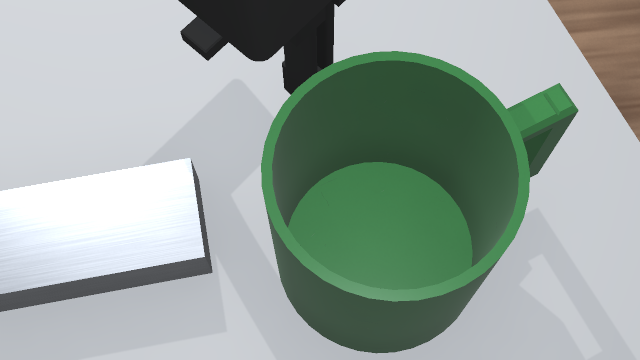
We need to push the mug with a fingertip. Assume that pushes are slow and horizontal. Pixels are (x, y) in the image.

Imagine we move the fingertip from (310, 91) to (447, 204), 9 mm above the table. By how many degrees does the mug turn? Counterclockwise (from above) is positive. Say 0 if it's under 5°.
-25
